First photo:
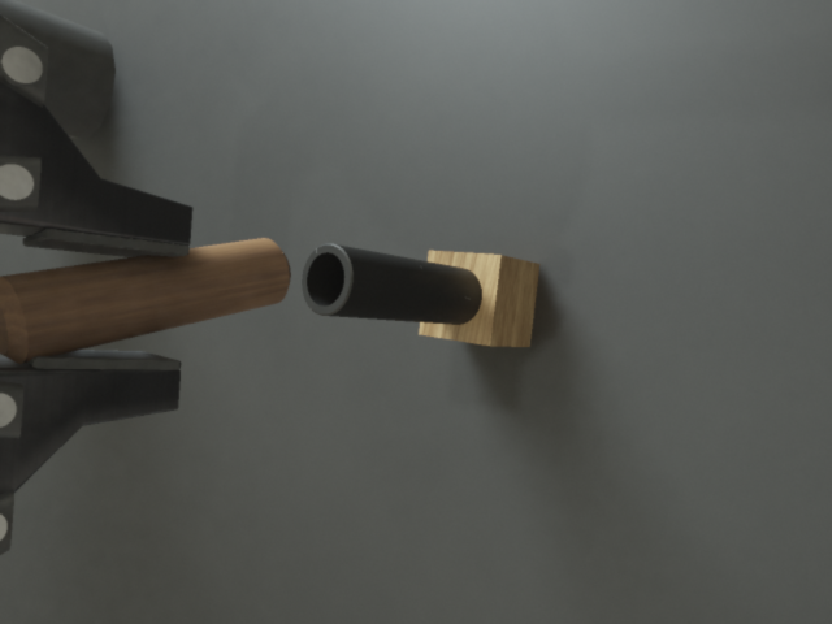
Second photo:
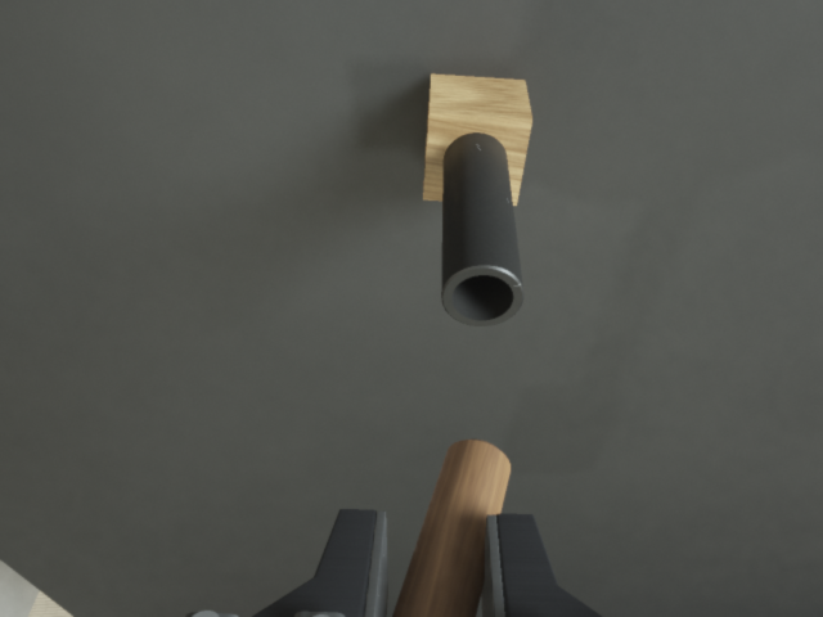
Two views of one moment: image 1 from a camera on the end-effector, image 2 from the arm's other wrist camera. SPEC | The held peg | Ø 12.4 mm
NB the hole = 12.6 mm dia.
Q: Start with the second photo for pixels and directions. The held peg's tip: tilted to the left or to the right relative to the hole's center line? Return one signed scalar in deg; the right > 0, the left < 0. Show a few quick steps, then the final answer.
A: Tip at (480, 454)
30 mm back along its center line: (438, 601)
If it were straight, that would be at (486, 614)
The difference has a component of 47.2 px to the left
At about 6.33 px/mm, that's 47.2 / 6.33 = 7.5 mm
Its tail end leans asin(7.5 / 30) = 14° that way, so its tip points to the right
Answer: 14
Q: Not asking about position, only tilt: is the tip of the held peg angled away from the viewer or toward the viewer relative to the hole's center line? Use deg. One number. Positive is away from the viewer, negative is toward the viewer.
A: 4
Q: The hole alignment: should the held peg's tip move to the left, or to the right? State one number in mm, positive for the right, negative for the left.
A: 1.9
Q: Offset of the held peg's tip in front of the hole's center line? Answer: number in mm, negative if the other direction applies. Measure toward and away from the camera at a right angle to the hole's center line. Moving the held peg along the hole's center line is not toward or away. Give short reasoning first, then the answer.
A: The second photo: tip at (480, 454), hole at (482, 298)
The first photo: tip at (275, 269), hole at (325, 279)
Let g be the gap along the axis, d the offset away from the second photo's camera, and s the offset to the right in the second photo
s ≈ -1.9 mm
In the second photo it looks 29.8 mm out along the axis: 0.67 g + 0.74 d + 0.01 s = 29.8
In the first photo it looks 9.3 mm out along the axis: 0.72 g - 0.68 d + 0.11 s = 9.3
Solving: g = 27.6 mm, d = 15.3 mm
Answer: -15.3
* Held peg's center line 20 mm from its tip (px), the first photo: (178, 288)
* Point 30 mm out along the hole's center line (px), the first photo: (215, 265)
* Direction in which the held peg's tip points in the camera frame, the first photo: [0.66, -0.20, 0.73]
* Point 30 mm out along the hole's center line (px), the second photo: (488, 414)
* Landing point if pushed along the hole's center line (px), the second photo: (476, 350)
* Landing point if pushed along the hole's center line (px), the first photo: (374, 282)
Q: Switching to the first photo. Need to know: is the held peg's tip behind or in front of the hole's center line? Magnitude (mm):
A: 15.4 mm in front
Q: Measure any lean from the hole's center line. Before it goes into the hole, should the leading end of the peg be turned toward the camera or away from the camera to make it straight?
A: away
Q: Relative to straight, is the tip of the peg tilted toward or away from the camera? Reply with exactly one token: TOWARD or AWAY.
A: TOWARD
